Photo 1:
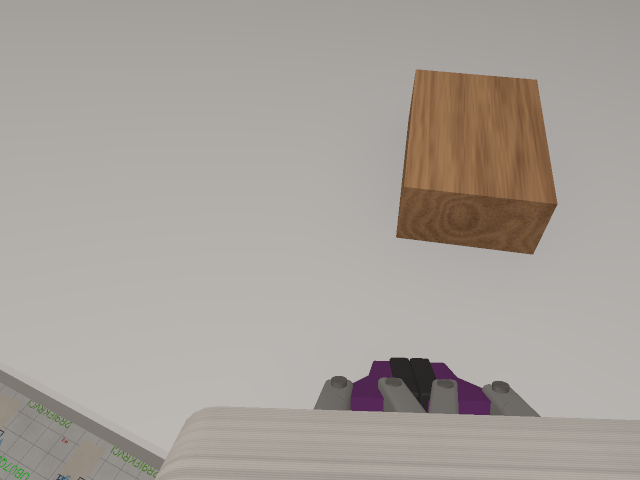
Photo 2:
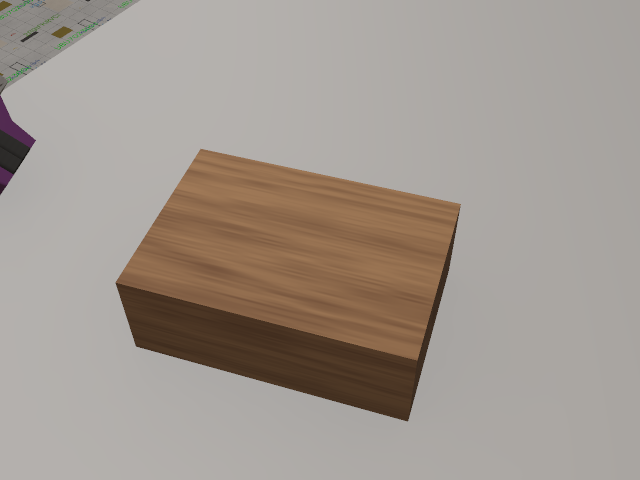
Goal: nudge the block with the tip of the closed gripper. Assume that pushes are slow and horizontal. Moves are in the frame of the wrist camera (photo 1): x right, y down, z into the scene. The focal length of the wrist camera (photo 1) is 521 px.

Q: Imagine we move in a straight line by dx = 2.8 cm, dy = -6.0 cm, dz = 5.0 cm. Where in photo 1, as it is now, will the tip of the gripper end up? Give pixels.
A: [455, 200]

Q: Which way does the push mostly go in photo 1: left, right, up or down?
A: up

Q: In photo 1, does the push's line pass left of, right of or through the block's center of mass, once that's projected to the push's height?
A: Through it

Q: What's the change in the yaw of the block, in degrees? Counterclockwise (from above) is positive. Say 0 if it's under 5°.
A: 0
